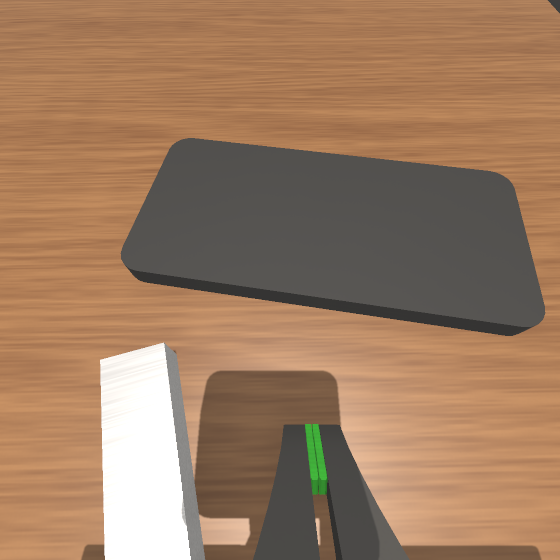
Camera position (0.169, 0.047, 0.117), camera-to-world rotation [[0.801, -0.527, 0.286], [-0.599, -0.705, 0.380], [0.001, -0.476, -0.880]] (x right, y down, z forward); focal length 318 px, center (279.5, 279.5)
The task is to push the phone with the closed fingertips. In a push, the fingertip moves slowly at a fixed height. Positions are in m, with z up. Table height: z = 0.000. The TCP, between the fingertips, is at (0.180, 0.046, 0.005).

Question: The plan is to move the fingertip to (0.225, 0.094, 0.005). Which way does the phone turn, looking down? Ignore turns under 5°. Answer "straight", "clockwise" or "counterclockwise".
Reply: straight

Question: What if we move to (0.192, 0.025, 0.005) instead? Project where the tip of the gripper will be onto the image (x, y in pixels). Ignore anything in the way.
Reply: (383, 464)
